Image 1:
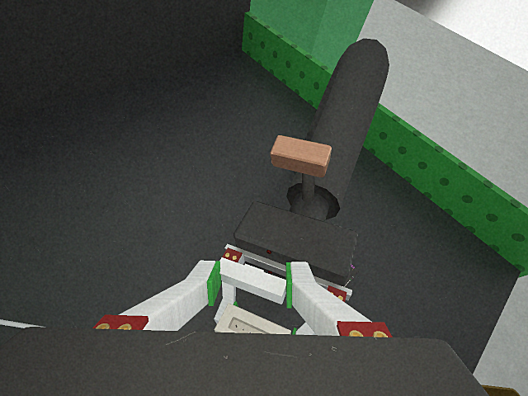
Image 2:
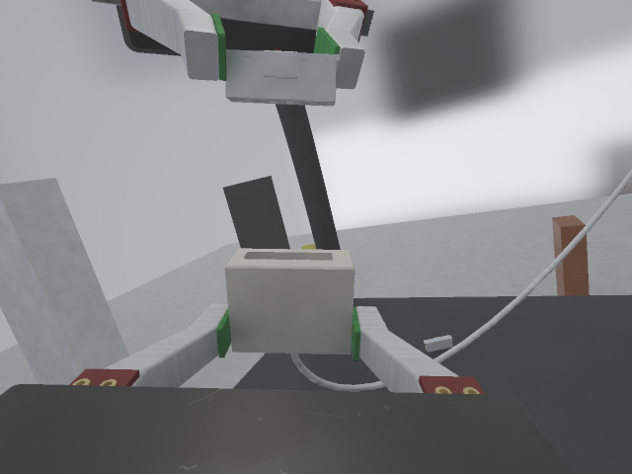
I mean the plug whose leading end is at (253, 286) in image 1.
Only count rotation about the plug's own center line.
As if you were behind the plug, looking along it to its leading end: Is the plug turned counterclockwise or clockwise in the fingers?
Clockwise

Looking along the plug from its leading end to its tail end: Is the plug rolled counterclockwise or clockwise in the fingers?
Counterclockwise

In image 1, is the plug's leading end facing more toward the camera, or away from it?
Away

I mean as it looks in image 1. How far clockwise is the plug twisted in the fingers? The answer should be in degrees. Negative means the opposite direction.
20

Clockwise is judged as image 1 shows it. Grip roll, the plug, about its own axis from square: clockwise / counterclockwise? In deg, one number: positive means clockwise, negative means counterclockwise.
20
